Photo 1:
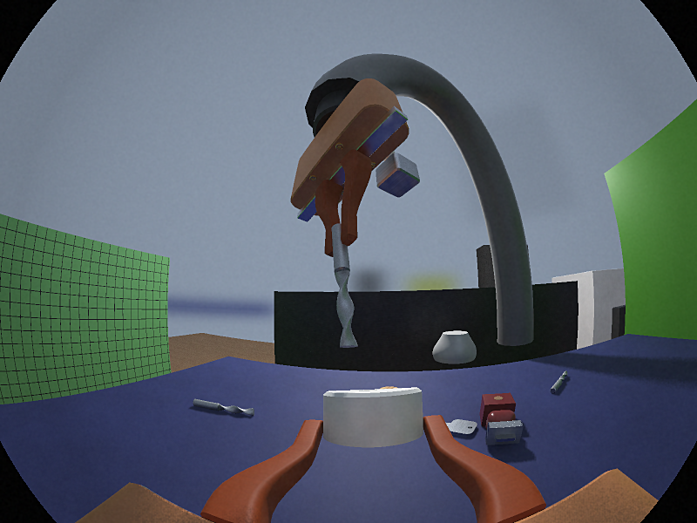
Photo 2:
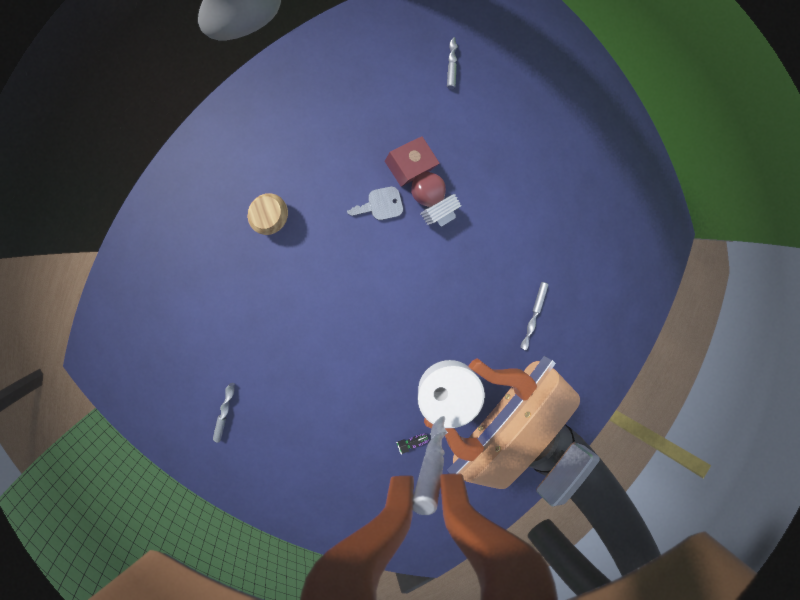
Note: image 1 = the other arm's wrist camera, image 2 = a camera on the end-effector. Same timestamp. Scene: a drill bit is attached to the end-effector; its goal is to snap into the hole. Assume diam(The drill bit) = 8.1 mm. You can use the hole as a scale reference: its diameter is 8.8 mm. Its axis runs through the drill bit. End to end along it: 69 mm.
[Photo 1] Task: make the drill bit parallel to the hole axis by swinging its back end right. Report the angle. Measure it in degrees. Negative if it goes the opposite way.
5
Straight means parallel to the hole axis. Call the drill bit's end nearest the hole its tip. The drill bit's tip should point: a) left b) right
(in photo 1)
a
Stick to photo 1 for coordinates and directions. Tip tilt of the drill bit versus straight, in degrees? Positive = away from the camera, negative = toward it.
-6°
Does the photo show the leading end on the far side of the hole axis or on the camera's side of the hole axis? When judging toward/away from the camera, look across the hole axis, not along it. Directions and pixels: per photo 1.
Camera's side
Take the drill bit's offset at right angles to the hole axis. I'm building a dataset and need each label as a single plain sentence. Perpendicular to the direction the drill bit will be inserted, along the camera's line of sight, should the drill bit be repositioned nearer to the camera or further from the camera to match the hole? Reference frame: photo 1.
It should be repositioned further from the camera.
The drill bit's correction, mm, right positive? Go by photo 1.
8.3 mm
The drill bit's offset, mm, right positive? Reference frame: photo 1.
-8.3 mm
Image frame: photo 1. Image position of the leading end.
(348, 346)
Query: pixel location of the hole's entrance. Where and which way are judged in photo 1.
(369, 390)
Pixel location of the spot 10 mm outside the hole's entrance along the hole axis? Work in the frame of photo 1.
(368, 368)
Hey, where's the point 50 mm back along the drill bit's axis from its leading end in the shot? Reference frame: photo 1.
(340, 253)
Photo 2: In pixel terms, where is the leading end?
(441, 422)
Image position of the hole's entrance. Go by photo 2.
(440, 394)
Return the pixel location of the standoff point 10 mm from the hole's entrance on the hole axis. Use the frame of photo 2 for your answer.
(442, 399)
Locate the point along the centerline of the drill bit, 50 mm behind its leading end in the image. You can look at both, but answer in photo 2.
(430, 475)
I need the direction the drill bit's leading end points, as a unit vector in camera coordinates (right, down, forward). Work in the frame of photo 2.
[0.21, 0.02, 0.98]
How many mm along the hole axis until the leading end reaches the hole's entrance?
19.5 mm
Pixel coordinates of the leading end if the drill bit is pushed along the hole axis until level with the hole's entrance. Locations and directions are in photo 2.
(438, 409)
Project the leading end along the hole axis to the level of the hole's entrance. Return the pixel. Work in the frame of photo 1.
(349, 391)
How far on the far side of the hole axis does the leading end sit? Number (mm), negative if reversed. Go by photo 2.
9.1
